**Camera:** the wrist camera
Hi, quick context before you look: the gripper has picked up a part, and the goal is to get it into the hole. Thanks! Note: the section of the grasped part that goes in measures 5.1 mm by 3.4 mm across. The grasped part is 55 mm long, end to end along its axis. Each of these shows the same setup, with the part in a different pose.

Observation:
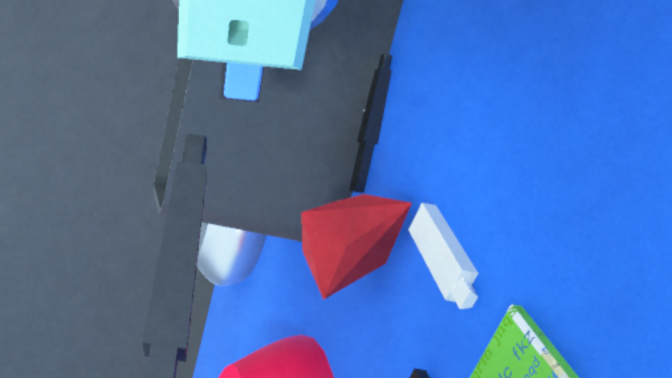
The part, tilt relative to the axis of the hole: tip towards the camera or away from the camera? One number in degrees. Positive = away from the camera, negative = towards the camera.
-17
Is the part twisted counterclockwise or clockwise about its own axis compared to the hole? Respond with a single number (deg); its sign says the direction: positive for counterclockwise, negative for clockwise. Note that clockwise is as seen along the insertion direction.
0
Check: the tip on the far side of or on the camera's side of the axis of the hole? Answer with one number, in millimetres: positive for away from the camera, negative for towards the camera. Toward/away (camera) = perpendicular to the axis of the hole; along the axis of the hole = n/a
3.1
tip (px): [196, 142]
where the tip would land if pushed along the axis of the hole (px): [213, 44]

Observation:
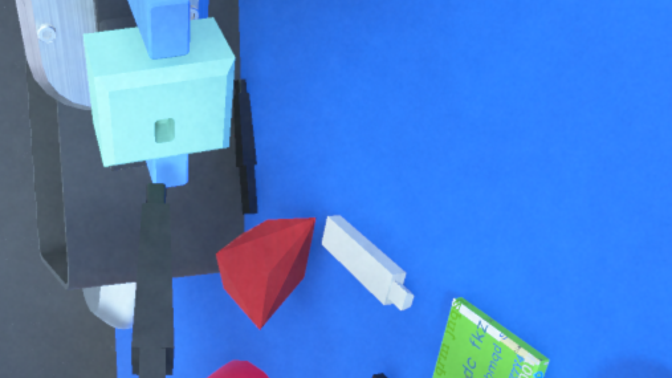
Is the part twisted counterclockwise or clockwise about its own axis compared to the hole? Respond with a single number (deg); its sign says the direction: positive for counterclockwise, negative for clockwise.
-2
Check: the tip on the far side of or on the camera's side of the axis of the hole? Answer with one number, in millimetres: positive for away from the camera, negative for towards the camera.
5.7
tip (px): [156, 192]
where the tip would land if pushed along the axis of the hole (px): [146, 161]

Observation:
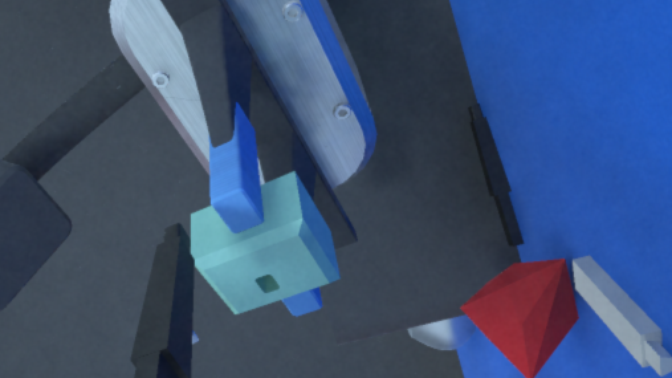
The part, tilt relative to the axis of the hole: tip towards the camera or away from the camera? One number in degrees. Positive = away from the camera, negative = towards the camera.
11
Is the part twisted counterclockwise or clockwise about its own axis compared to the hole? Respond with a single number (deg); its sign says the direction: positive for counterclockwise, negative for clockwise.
-2
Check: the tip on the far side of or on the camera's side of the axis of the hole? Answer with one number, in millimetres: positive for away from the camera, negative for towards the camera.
-17.8
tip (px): [178, 234]
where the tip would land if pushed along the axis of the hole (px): [178, 225]

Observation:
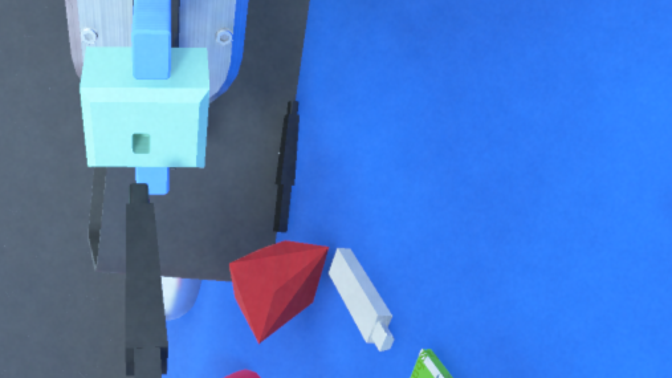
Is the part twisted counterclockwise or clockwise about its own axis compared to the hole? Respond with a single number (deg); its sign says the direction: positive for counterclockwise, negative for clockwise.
-1
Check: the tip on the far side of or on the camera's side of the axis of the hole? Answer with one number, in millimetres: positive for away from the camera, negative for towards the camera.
-3.2
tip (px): [138, 192]
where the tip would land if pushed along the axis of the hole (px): [141, 131]

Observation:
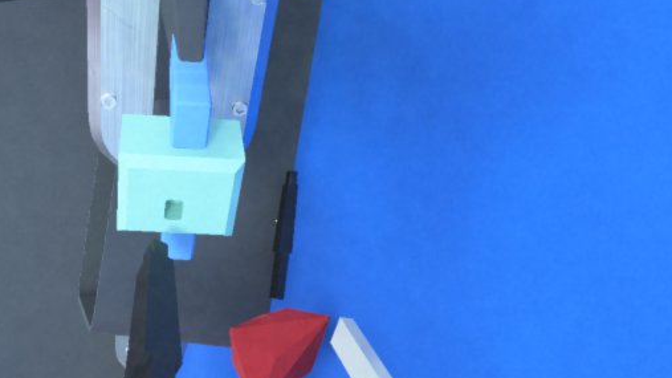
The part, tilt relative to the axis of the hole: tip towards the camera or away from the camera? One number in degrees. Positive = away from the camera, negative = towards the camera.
13
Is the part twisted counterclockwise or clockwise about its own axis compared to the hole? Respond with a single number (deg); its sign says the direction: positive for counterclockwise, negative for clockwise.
-22
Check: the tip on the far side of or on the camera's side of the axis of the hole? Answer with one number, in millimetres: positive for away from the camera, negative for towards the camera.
0.3
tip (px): [155, 250]
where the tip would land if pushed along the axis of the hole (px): [156, 211]

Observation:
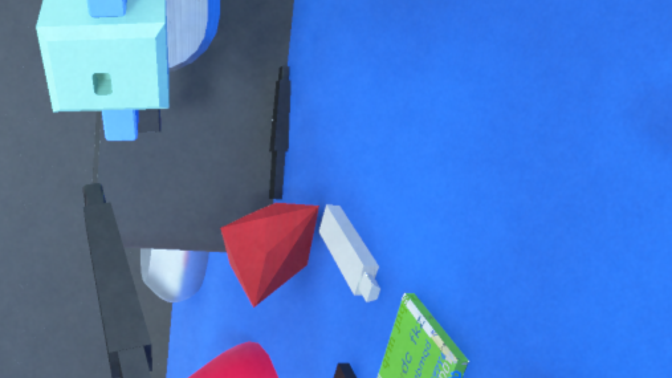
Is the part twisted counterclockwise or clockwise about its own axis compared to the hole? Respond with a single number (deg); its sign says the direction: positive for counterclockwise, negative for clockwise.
-2
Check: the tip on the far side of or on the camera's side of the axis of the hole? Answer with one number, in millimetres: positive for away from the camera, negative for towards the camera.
3.8
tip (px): [93, 193]
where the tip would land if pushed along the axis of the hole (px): [103, 99]

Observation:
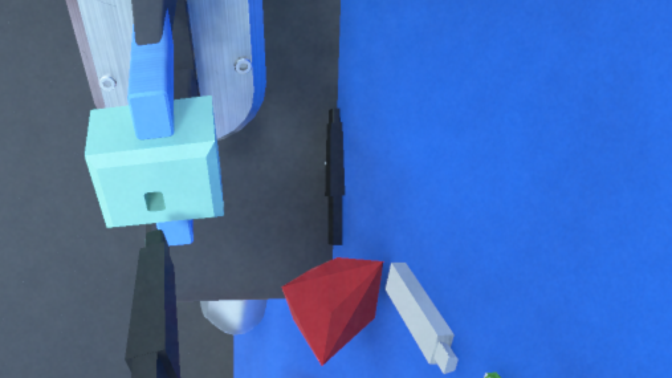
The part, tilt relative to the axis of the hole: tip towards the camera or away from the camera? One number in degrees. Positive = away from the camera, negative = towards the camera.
15
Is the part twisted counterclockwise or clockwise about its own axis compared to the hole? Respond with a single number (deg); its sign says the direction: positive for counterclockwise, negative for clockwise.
10
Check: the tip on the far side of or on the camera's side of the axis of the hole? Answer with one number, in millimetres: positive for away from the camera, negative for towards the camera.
1.3
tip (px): [157, 240]
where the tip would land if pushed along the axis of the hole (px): [158, 206]

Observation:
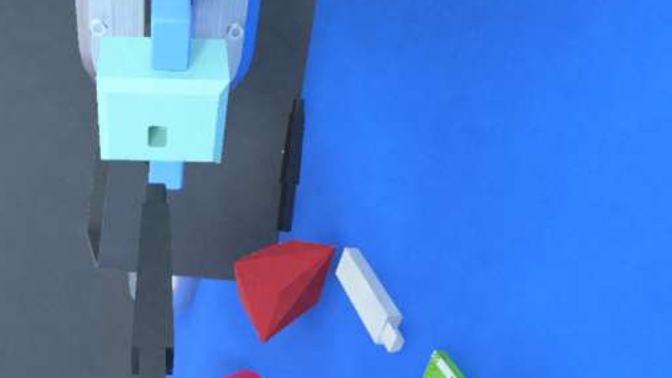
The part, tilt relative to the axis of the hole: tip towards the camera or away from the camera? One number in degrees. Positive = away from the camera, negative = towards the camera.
0
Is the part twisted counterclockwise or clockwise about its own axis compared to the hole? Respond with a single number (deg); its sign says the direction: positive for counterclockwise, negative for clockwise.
0
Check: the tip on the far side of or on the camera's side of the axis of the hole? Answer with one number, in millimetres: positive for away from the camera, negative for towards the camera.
0.0
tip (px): [156, 192]
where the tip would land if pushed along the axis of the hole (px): [157, 136]
